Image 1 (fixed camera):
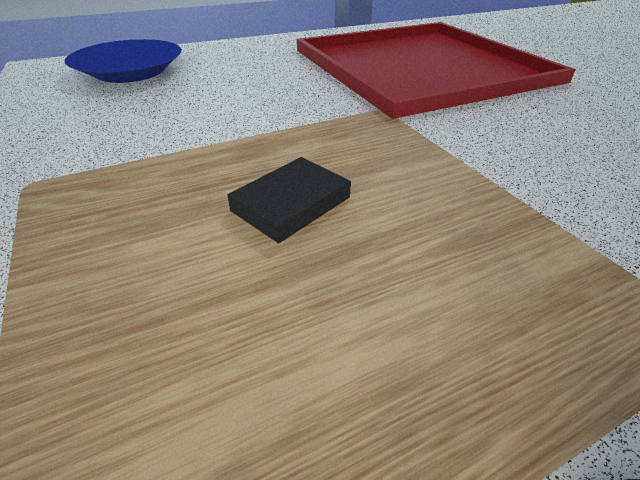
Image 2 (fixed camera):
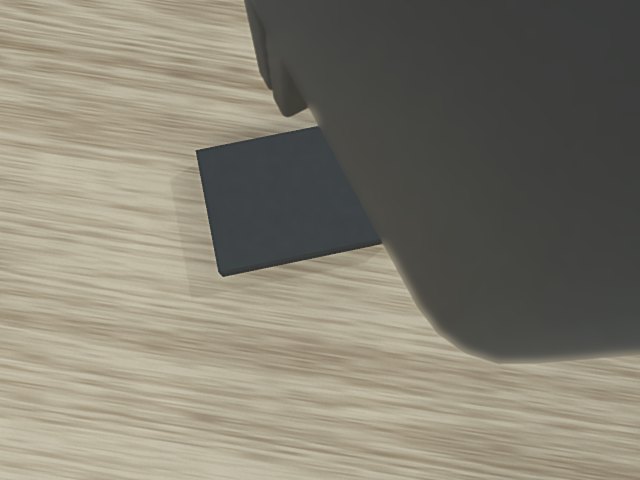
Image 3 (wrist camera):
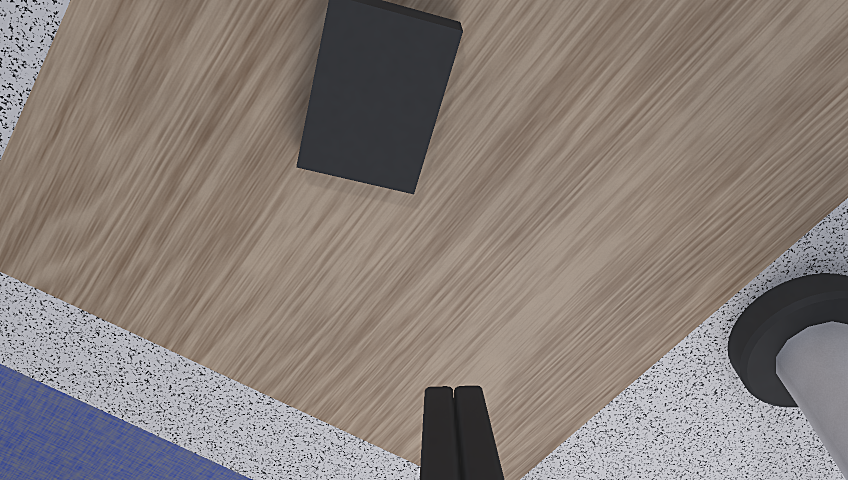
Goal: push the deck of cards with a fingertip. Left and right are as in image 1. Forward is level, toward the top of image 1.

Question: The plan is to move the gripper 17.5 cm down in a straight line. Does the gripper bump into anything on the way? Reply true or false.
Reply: false
